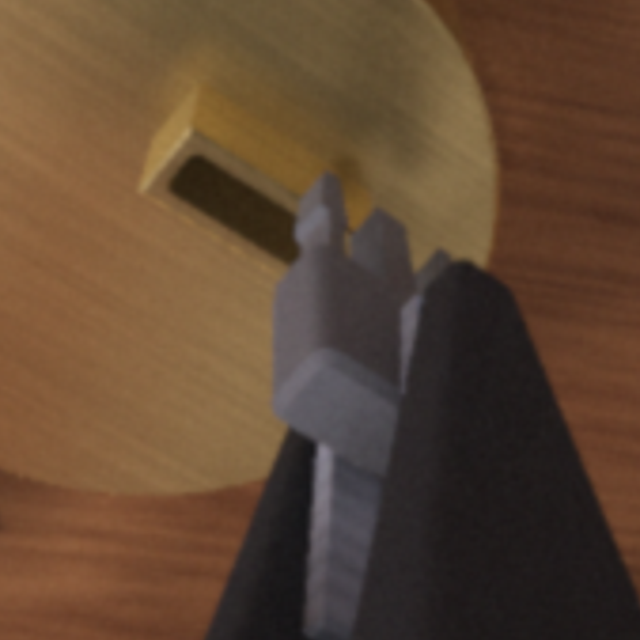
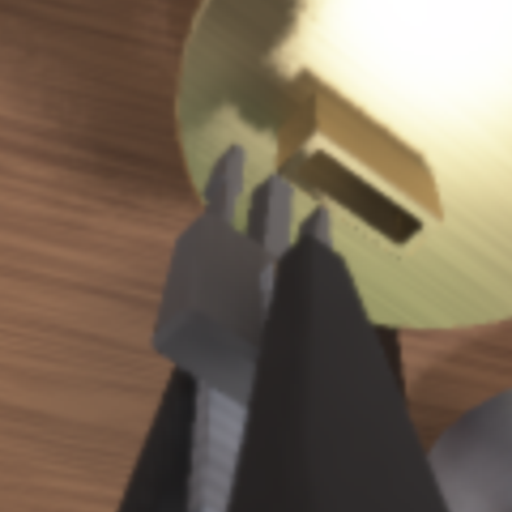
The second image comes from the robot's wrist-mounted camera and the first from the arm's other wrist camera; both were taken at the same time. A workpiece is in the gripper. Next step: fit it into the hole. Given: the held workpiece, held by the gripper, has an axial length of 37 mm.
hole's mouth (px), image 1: (258, 219)
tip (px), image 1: (376, 229)
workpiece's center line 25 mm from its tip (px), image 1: (396, 366)
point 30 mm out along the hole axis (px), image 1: (242, 400)
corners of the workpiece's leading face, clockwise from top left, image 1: (326, 169), (452, 255), (425, 286), (298, 202)
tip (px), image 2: (272, 187)
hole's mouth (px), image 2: (360, 198)
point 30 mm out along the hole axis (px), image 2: (373, 347)
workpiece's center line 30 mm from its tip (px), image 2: (256, 340)
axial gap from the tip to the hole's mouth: 0.3 mm
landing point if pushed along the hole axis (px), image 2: (272, 186)
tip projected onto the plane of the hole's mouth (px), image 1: (376, 228)
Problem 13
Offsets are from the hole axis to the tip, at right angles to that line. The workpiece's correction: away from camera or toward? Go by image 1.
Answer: Toward the camera.
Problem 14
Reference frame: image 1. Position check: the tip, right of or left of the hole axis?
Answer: right
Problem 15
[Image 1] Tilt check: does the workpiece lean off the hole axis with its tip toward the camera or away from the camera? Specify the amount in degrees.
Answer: away, 2 degrees
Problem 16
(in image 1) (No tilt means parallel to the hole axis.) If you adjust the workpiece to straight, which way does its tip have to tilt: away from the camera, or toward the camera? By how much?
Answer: Toward the camera, 2 degrees
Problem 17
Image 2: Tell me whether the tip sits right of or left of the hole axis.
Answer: left
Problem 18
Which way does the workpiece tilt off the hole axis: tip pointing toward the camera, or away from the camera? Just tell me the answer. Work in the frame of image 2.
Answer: toward
